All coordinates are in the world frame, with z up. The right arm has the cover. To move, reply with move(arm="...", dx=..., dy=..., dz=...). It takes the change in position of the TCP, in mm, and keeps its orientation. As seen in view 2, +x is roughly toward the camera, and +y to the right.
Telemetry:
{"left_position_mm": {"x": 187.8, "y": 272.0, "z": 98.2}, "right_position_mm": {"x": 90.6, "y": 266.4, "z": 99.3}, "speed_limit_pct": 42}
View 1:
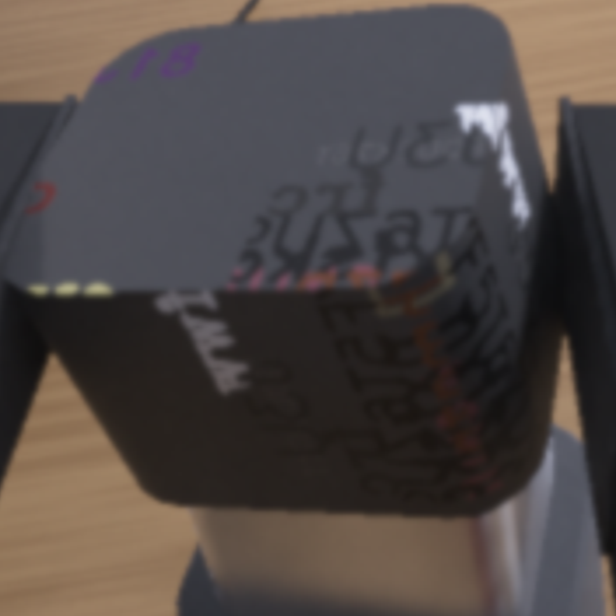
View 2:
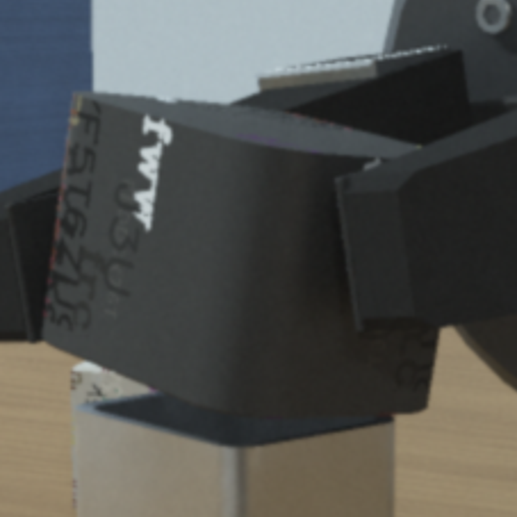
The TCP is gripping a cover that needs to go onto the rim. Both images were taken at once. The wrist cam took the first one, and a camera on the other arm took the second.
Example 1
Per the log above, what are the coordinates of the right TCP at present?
{"x": 90.6, "y": 266.4, "z": 99.3}
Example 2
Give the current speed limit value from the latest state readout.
42%
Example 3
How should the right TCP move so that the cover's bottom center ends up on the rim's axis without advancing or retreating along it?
move(arm="right", dx=-0.1, dy=0.0, dz=0.0)
